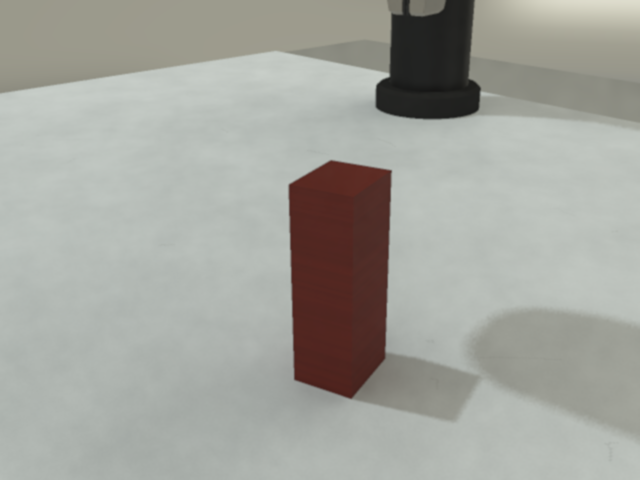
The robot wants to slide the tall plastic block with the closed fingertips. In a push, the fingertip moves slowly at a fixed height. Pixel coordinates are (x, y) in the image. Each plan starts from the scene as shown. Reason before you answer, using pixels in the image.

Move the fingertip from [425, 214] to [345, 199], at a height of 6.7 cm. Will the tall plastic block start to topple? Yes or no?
Center of mass: [341, 279]
The push is 6.7 cm up, and the edge of the base is 1.2 cm past the center of mass.
Tipping takes table friction over about 0.2, and most tables have more.
Answer: Yes

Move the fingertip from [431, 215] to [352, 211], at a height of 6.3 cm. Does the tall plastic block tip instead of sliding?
Center of mass: [341, 279]
The push is 6.3 cm up, and the edge of the base is 1.3 cm past the center of mass.
Tipping takes table friction over about 0.2, and most tables have more.
Answer: Yes
